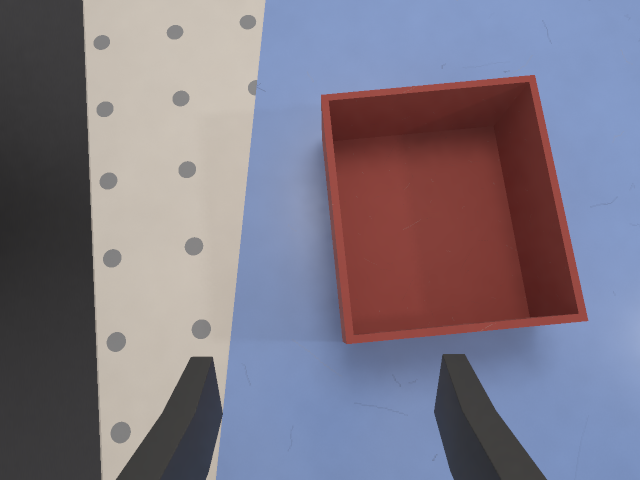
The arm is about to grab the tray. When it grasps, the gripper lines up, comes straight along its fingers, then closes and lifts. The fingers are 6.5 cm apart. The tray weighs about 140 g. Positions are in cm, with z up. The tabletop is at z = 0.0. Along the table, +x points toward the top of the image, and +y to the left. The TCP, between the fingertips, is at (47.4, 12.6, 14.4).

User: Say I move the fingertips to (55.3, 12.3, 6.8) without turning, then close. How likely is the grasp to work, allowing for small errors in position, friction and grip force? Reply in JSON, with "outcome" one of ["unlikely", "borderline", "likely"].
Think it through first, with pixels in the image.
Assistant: Open fingertips: (266, 202) and (395, 200)
Their height above the table: 6.8 cm
Way in: clear.
Between the pads: nothing. They close 0.5 cm short of it.
Answer: {"outcome": "unlikely"}
